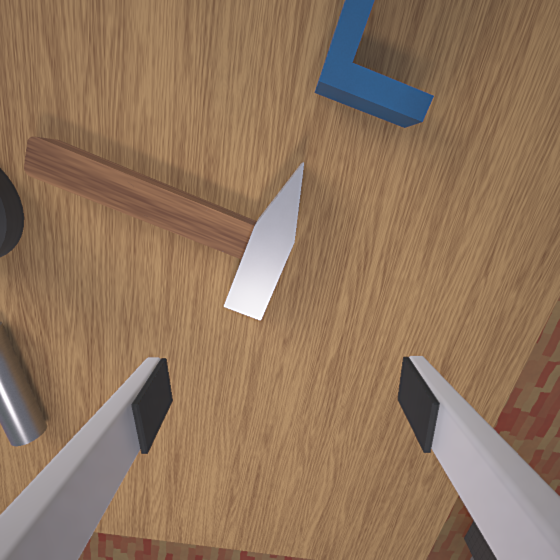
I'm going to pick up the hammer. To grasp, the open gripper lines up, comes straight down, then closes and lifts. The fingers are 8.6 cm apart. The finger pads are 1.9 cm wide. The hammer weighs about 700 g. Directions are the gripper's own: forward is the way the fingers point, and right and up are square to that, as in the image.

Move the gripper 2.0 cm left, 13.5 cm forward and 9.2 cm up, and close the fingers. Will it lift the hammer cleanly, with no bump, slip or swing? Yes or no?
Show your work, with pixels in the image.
Open fingertips: [190, 143] and [316, 141]
Their height above the table: 1.5 cm
Way in: clear.
Between the pads: nothing. They close 0.4 cm to the side of it.
Answer: No

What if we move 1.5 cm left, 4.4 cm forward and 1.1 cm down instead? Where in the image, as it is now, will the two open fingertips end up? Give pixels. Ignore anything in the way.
[171, 345] and [337, 343]

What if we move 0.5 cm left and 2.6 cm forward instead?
[178, 344] and [368, 343]

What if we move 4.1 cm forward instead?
[197, 328] and [370, 326]

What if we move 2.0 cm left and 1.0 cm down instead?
[123, 402] and [345, 401]

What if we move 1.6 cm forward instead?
[183, 355] and [386, 353]

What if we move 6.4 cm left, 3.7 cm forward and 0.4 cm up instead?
[63, 324] and [240, 323]

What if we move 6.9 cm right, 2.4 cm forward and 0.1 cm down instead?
[342, 347] and [536, 346]

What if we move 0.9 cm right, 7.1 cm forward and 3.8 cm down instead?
[229, 359] and [366, 358]
